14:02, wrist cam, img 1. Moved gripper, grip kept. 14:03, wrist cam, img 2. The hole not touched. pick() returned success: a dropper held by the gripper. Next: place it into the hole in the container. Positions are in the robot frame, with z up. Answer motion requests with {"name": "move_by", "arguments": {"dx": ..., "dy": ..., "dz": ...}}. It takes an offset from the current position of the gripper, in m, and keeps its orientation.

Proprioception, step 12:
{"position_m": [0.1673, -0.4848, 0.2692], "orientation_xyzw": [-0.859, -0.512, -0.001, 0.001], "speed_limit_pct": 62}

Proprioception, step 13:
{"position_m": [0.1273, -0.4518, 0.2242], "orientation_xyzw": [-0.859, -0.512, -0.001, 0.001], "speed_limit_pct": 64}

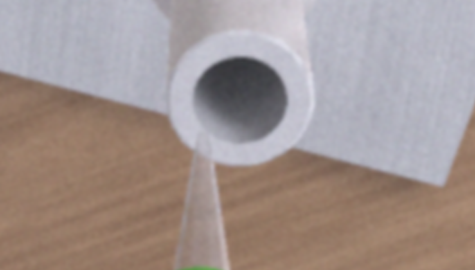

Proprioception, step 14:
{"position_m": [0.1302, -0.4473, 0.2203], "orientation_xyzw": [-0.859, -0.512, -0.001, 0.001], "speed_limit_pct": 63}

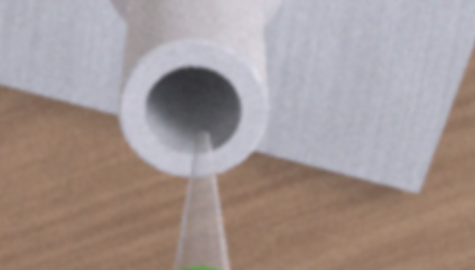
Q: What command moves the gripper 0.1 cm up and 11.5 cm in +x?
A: {"name": "move_by", "arguments": {"dx": 0.1150, "dy": 0.0000, "dz": 0.0010}}
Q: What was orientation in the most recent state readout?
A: [-0.859, -0.512, -0.001, 0.001]
